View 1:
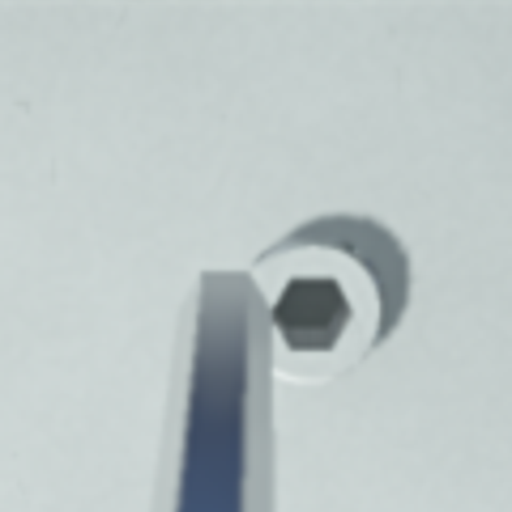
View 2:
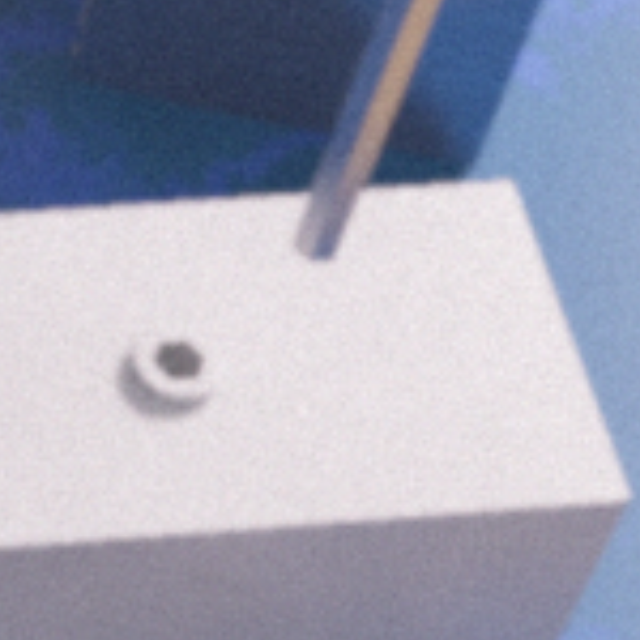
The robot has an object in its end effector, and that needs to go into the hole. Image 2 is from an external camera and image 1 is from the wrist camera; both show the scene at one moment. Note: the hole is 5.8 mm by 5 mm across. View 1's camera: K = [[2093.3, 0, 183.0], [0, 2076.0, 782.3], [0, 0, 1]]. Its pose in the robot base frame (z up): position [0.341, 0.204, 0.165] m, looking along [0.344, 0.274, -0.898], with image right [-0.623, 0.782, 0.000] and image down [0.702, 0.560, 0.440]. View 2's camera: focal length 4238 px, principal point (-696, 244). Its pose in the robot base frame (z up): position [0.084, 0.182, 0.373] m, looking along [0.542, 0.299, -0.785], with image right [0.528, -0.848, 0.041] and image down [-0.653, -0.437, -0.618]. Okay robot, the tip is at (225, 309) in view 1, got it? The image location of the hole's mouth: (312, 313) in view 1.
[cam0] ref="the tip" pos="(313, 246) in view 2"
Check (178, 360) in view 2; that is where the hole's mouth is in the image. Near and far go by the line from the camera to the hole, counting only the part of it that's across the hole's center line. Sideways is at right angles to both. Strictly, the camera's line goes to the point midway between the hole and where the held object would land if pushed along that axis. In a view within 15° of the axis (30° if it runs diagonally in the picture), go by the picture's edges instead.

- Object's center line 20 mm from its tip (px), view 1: (218, 419)
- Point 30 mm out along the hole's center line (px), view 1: (342, 443)
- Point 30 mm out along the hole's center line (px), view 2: (241, 177)
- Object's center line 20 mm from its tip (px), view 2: (368, 111)
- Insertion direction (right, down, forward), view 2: [-0.04, 0.62, 0.79]
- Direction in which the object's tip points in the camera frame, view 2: [-0.07, 0.64, 0.77]
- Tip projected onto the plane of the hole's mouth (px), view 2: (254, 407)
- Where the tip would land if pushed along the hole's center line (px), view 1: (218, 214)
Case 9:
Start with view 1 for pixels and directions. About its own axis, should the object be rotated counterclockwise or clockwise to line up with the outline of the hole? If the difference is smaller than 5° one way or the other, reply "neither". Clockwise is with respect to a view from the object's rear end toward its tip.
neither
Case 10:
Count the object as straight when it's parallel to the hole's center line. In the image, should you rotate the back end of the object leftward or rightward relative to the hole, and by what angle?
Rightward, 1.9°
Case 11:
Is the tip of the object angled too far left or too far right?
Too far right
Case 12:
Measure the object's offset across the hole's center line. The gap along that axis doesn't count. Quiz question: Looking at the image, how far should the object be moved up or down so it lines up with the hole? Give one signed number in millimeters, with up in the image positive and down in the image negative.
-6.6 mm
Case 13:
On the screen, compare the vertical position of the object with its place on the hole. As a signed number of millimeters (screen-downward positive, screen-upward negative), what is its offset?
-6.6 mm
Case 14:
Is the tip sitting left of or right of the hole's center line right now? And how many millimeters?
6.4 mm left
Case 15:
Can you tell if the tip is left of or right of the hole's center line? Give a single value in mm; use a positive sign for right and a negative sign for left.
-6.4
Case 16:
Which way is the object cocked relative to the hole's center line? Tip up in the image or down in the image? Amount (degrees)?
1.3° up
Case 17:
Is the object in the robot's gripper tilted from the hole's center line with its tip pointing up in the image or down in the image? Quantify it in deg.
1.3° up
